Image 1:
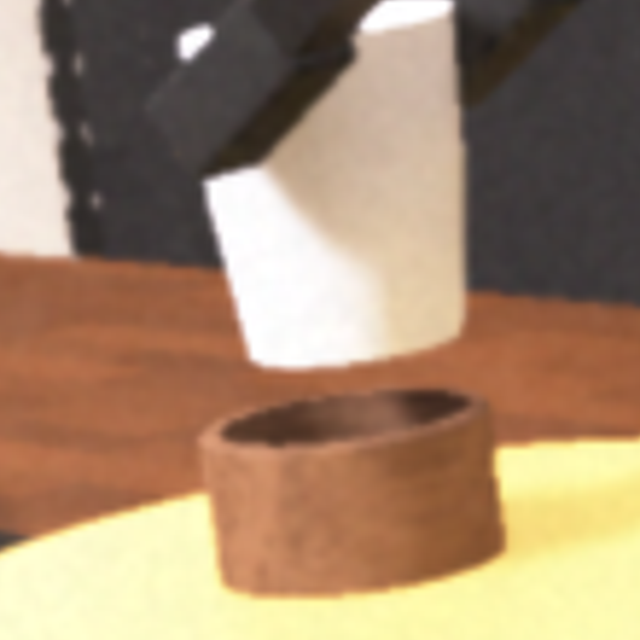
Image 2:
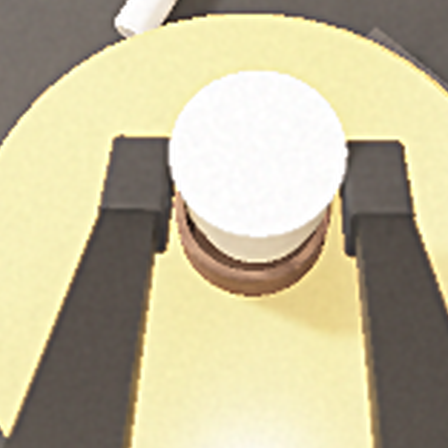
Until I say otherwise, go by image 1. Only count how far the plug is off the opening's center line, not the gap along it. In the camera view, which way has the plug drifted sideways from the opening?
To the right
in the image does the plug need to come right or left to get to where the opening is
left
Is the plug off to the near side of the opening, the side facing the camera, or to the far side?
near
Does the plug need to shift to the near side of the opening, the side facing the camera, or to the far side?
far
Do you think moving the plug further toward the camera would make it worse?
Yes
